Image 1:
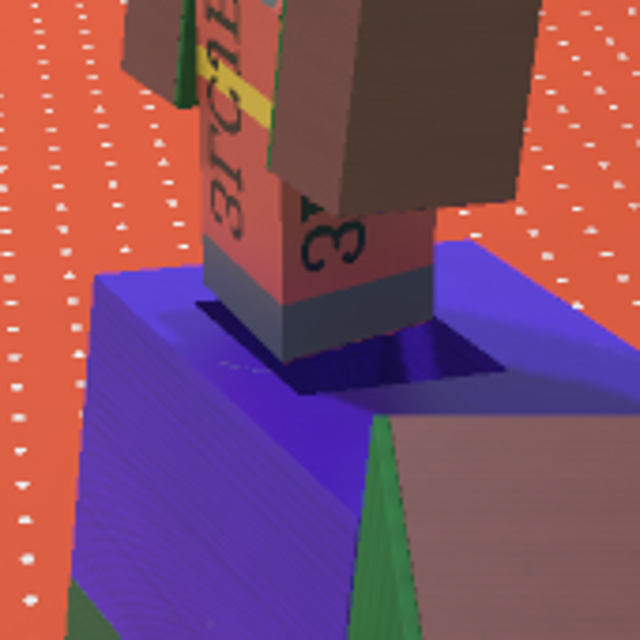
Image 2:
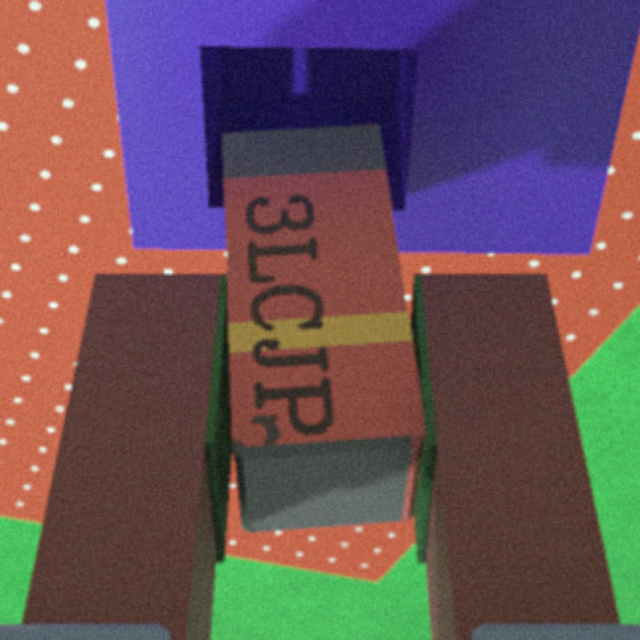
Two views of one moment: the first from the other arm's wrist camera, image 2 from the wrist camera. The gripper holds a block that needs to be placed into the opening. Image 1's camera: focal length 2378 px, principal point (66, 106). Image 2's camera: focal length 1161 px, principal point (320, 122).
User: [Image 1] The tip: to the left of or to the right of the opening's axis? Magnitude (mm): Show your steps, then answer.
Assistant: Tip at (316, 308), opening at (347, 335)
Gap along the axis ≈ 3.4 mm
Pushed straight in, it lands at (313, 336)
Its miss has a component of 33.9 px to the left
Scale that way ≈ 9.07 px/mm
Offset = 33.9 / 9.07 = 3.7 mm
So: 3.7 mm left

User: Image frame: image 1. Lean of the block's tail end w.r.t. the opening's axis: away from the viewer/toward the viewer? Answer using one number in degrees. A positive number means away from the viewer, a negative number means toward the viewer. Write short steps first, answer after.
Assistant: Tip at (316, 308)
10 mm back along its center line: (316, 228)
If it were straight, that would be at (325, 223)
The difference has a component of 4.9 px toward the viewer
At about 3.13 px/mm, that's 4.9 / 3.13 = 1.6 mm
Its tail end leans asin(1.6 / 10) = 9° that way, so its tip points away from the viewer
So: -9

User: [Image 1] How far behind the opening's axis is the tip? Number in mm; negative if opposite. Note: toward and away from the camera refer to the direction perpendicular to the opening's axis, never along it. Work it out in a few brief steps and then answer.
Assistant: Image 1: tip at (316, 308), opening at (347, 335)
Image 2: tip at (301, 173), opening at (308, 132)
Let g be the gap along the axis, d the offset away from image 1's camera, and s the offset to the right in image 1
s ≈ -3.7 mm
In image 1 it looks 2.6 mm out along the axis: 0.92 g + 0.38 d = 2.6
In image 2 it looks -0.8 mm across the axis (right is positive): -0.85 d + 0.52 s = -0.8
Solving: g = 3.4 mm, d = -1.3 mm
So: -1.3

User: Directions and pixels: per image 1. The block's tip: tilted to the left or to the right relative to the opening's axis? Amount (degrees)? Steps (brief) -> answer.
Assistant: Tip at (316, 308)
10 mm back along its center line: (316, 228)
If it were straight, that would be at (325, 223)
The difference has a component of 8.6 px to the left
At about 9.24 px/mm, that's 8.6 / 9.24 = 0.9 mm
Its tail end leans asin(0.9 / 10) = 5° that way, so its tip points to the right
So: 5° right

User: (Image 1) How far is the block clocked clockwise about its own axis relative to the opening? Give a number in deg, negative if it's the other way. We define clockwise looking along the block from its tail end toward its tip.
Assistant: -1
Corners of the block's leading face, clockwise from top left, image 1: (214, 292), (344, 257), (422, 324), (286, 362)
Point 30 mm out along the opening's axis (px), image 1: (376, 78)
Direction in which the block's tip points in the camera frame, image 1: [0.05, 0.90, 0.43]
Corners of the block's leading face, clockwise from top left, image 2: (230, 132), (370, 125), (365, 211), (237, 219)
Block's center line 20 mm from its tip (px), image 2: (313, 309)
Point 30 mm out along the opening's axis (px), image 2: (305, 312)
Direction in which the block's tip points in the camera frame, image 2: [-0.08, -0.74, 0.67]
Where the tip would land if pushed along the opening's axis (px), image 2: (301, 156)

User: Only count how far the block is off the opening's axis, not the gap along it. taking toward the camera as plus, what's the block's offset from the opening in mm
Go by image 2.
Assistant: -3.9 mm

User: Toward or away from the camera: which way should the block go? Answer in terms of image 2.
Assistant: Toward the camera
